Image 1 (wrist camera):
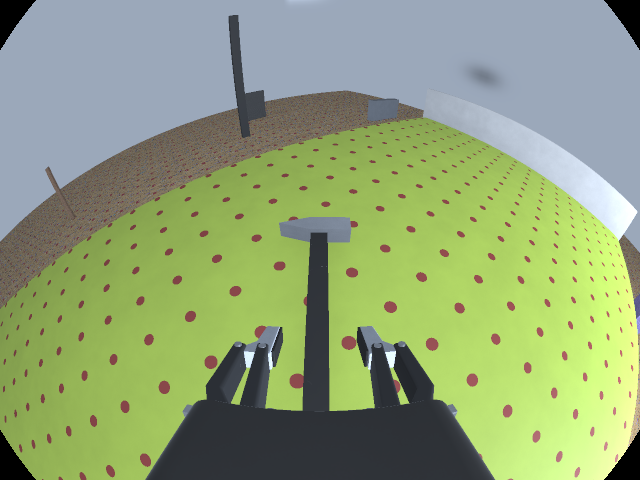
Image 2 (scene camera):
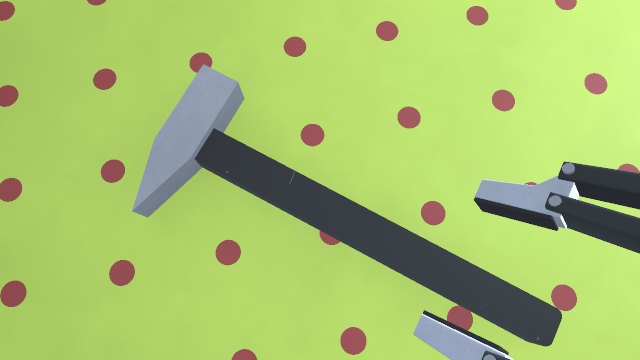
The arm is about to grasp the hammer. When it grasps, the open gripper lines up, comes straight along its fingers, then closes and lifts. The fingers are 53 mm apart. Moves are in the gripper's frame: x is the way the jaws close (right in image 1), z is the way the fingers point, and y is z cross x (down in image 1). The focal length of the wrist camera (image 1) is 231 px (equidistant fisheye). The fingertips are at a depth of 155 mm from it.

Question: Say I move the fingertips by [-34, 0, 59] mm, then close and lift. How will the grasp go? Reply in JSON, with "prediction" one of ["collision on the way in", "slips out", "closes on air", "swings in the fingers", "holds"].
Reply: {"prediction": "collision on the way in"}
